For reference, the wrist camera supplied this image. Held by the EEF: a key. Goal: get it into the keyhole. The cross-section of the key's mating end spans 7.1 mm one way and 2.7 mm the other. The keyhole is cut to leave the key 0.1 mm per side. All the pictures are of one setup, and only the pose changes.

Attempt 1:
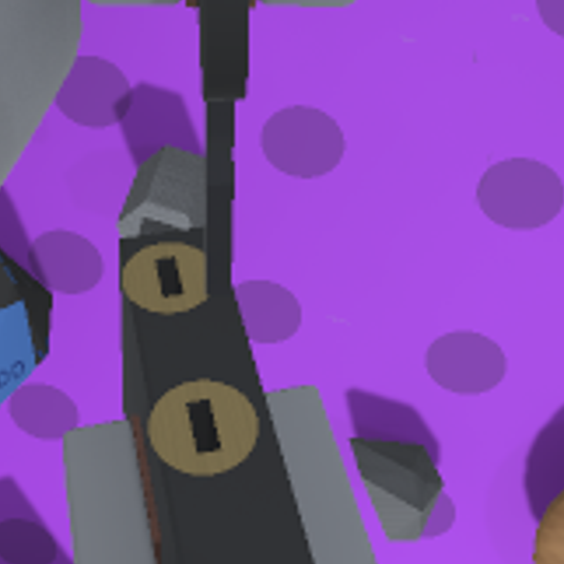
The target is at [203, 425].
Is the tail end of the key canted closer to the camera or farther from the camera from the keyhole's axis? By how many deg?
Closer, 1 deg

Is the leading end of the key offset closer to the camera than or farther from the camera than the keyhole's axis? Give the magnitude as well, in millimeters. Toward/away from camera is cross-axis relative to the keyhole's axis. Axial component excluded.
Closer, 4 mm
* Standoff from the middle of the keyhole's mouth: 26 mm

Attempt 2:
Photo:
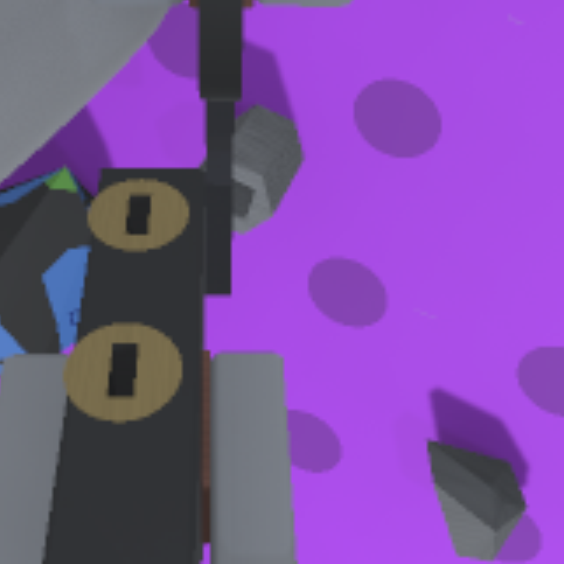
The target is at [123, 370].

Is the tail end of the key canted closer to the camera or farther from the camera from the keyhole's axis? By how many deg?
0 deg

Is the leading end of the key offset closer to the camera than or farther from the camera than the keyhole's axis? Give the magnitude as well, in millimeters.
Farther, 1 mm
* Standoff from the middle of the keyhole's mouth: 11 mm

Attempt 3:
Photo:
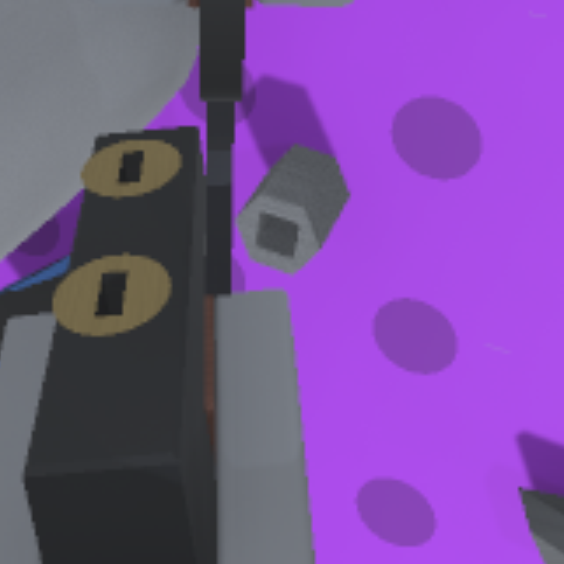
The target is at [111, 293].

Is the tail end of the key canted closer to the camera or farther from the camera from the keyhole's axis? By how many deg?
Closer, 8 deg

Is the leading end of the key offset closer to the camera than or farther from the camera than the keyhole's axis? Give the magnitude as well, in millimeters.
Closer, 4 mm
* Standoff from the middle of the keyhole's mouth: 1 mm

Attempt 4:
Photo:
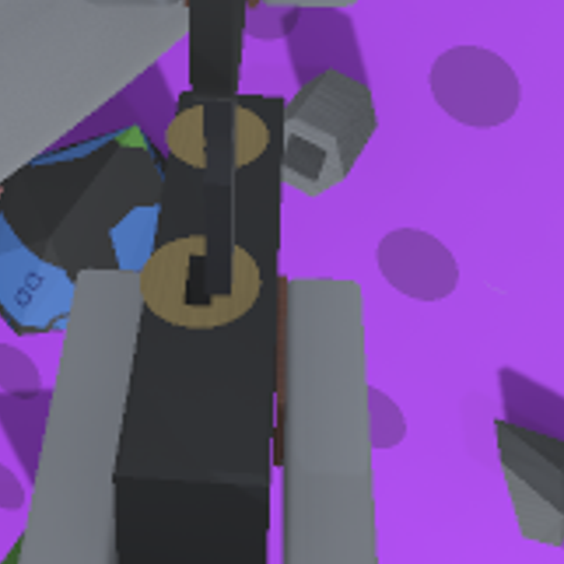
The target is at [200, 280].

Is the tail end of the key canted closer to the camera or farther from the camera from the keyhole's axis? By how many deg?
0 deg

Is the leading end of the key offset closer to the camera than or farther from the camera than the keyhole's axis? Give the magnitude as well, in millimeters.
Closer, 1 mm
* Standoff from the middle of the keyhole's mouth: 0 mm

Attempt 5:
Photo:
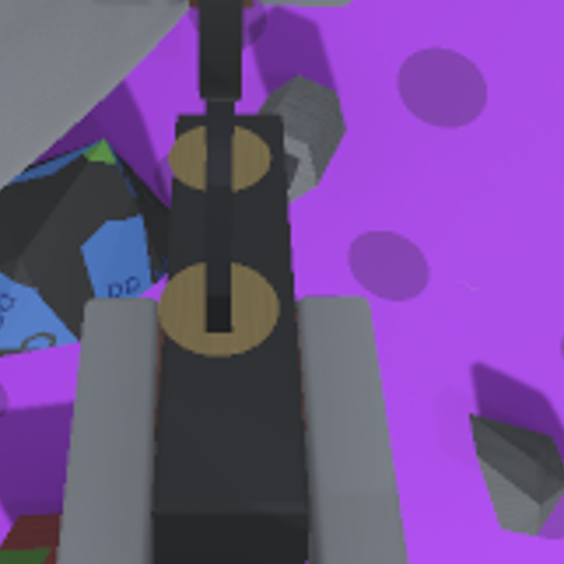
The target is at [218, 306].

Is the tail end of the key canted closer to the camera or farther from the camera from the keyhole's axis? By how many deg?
0 deg

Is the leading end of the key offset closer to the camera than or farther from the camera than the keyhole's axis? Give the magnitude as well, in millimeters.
0 mm
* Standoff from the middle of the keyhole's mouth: 3 mm

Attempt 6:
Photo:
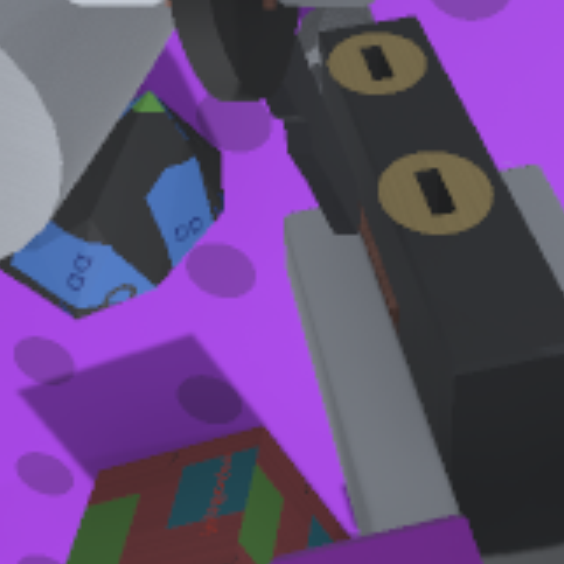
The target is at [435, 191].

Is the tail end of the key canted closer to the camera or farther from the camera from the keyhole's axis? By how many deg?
Closer, 8 deg

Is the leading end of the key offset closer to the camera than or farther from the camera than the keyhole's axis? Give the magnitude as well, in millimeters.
Closer, 6 mm
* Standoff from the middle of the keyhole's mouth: 1 mm

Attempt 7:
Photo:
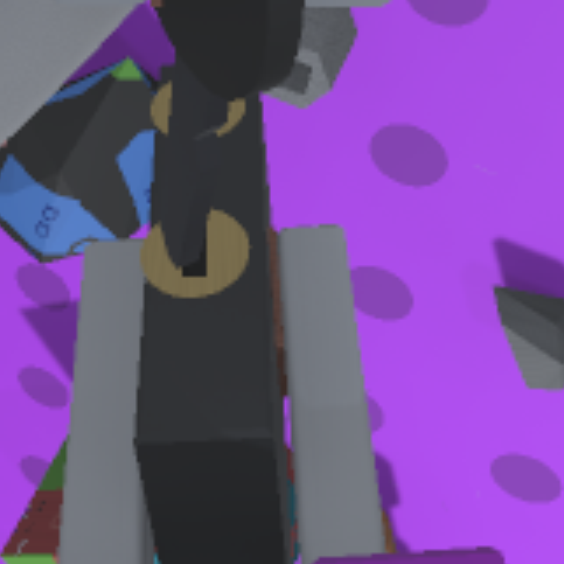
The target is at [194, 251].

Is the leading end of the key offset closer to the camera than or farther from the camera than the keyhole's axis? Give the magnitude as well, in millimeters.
Closer, 7 mm
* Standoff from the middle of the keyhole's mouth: 7 mm

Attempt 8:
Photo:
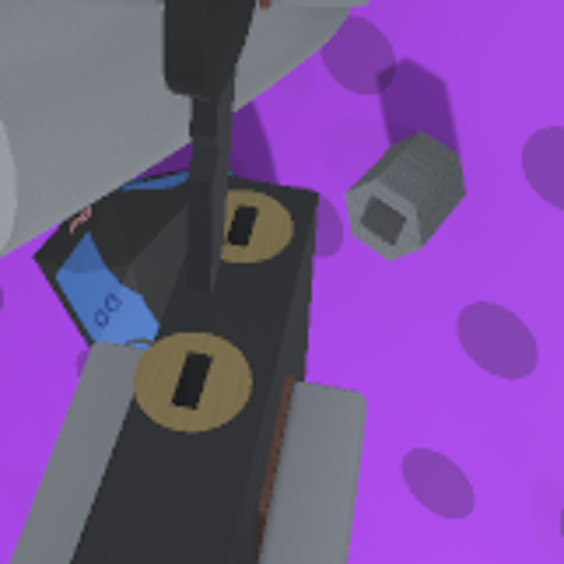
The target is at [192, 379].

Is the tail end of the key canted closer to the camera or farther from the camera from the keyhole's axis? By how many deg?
Closer, 1 deg

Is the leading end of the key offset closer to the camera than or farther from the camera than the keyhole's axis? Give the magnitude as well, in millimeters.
Farther, 3 mm
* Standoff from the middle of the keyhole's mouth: 12 mm
